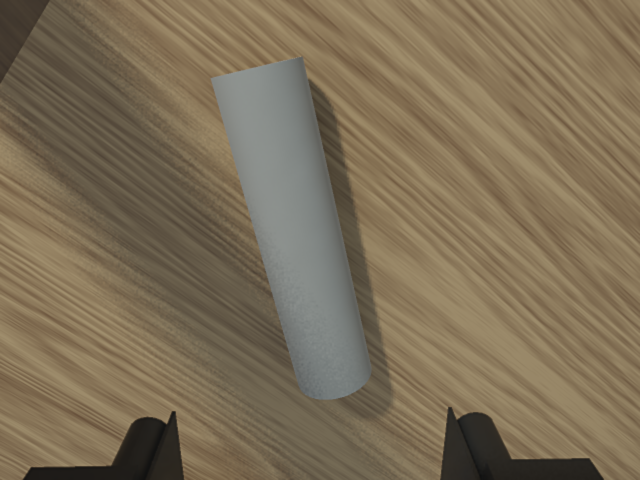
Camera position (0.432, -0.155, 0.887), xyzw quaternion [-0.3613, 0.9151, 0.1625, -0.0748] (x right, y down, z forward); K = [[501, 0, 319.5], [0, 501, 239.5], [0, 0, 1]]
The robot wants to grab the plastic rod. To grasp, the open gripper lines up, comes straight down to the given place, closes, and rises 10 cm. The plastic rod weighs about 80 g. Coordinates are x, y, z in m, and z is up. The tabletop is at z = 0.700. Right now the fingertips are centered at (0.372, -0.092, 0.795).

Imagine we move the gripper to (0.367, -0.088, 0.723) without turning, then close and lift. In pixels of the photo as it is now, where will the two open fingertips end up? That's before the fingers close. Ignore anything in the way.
(232, 321) and (396, 319)

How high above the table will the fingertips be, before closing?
0.023 m

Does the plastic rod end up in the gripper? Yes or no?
No

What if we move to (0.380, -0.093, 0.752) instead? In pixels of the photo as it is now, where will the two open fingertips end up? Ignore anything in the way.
(198, 331) and (395, 329)

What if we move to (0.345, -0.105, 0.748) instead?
(306, 365) and (491, 363)

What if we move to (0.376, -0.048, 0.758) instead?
(113, 437) and (303, 434)

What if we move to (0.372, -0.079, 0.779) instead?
(166, 432) and (392, 429)

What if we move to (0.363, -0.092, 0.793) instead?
(213, 464) and (466, 460)
